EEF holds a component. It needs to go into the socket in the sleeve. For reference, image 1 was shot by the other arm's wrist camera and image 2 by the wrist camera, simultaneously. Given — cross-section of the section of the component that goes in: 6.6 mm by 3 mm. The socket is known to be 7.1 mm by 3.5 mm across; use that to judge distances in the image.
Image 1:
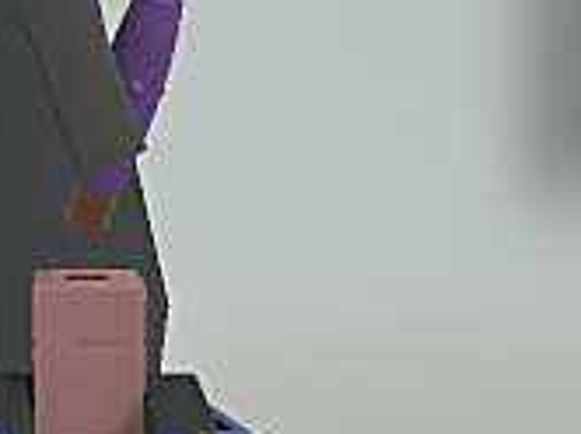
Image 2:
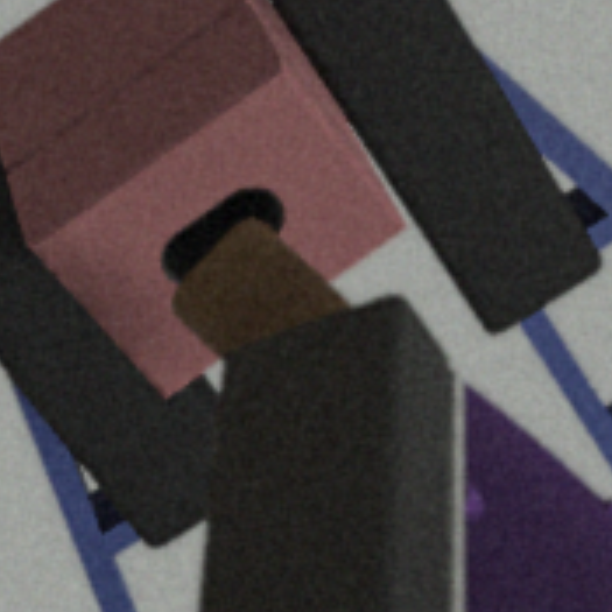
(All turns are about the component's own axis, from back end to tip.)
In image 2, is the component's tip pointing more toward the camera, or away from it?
Away
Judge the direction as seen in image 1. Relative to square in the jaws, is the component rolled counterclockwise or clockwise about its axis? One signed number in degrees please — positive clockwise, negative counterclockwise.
-8
